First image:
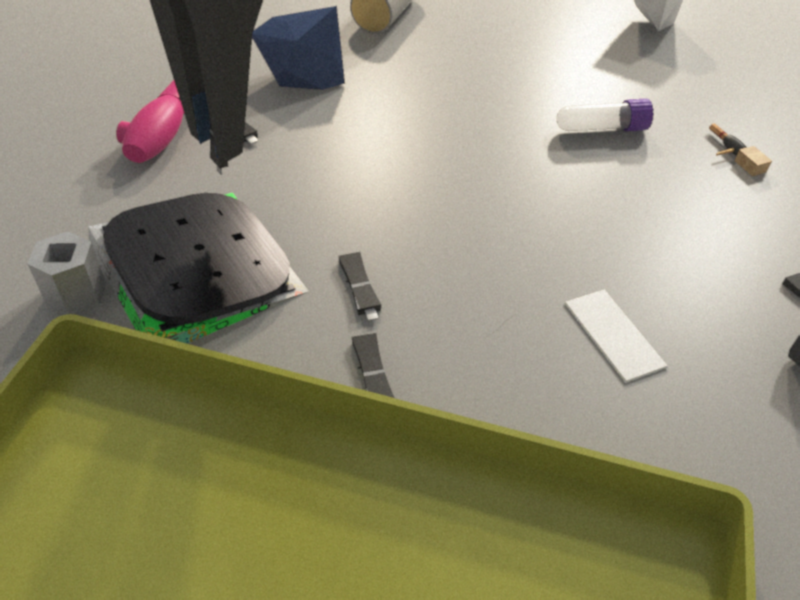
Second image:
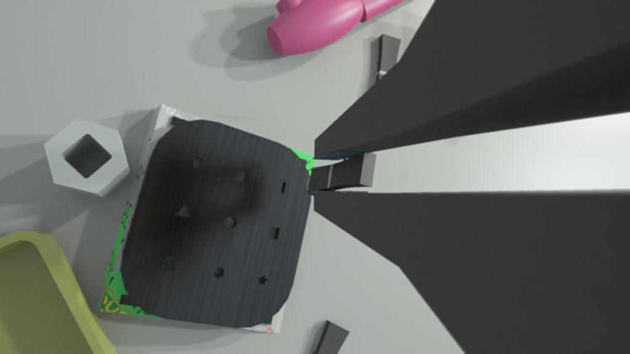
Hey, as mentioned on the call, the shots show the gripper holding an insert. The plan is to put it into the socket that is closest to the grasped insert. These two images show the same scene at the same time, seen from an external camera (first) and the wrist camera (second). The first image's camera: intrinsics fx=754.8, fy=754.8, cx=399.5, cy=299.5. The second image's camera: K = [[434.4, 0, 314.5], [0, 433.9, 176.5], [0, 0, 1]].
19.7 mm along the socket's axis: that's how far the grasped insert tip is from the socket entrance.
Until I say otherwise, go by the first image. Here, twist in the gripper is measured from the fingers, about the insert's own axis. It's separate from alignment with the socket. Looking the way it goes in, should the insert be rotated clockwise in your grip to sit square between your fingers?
No
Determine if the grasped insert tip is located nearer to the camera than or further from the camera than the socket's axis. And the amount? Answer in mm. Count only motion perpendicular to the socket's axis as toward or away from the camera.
Further, 0.1 mm
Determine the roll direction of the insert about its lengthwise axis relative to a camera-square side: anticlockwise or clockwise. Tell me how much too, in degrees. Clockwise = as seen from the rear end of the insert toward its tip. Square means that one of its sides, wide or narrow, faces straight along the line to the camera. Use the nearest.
Unclear from this view: probably between 14° anticlockwise and 54° anticlockwise. I'd look again from closer, or from another side.
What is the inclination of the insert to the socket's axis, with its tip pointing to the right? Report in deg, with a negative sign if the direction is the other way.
1
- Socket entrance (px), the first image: (220, 212)
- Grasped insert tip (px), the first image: (219, 172)
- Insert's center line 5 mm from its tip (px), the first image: (219, 161)
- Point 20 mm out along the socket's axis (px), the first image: (219, 172)
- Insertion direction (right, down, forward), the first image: [-0.15, 0.72, 0.68]
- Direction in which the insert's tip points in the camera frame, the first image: [-0.12, 0.75, 0.65]
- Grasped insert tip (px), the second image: (307, 183)
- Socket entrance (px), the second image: (283, 187)
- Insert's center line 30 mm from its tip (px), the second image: (358, 171)
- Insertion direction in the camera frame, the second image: [-0.47, 0.08, 0.88]
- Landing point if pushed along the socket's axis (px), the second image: (283, 187)
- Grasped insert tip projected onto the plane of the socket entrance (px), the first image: (219, 212)
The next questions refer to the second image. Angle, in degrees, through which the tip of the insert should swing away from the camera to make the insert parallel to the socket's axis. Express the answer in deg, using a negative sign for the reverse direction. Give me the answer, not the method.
1
